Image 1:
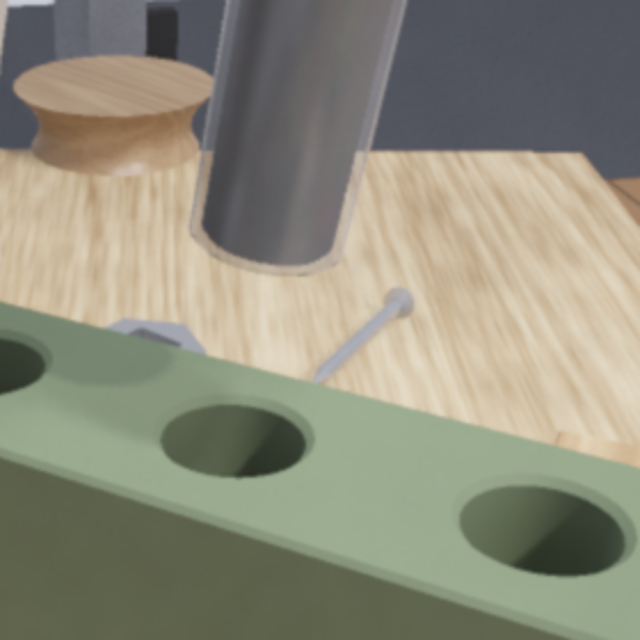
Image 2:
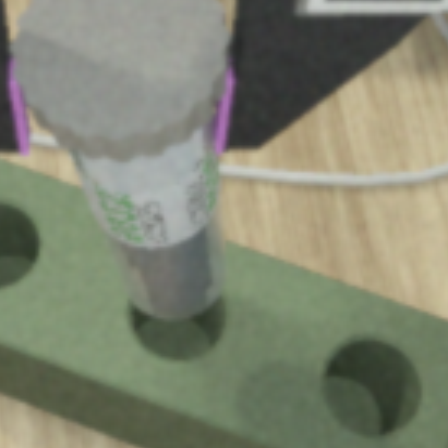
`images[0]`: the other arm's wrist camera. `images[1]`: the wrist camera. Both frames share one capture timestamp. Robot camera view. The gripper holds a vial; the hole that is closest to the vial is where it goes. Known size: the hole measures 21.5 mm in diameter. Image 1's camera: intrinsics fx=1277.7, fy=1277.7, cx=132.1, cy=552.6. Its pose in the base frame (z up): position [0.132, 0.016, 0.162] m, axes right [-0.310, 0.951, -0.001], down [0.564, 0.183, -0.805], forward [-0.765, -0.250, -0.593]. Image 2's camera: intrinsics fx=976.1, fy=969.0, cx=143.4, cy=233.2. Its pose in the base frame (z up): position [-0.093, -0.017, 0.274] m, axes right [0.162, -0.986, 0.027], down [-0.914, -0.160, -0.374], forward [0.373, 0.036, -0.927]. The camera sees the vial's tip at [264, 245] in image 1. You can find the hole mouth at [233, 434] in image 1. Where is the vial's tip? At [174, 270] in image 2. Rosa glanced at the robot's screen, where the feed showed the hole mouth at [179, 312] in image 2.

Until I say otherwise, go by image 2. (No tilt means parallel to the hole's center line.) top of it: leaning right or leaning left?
left

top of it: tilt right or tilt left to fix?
right
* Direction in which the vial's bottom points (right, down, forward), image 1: [-0.13, 0.79, 0.60]

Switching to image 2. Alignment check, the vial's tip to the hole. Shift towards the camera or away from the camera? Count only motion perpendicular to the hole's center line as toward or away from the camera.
Away

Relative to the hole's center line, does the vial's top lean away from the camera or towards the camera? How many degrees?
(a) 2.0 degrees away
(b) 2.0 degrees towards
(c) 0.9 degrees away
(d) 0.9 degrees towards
b
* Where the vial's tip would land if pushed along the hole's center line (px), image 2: [166, 314]
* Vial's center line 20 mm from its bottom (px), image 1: [296, 95]
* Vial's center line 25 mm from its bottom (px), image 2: [162, 223]
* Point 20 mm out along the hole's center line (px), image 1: [240, 309]
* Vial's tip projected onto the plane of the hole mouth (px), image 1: [252, 434]
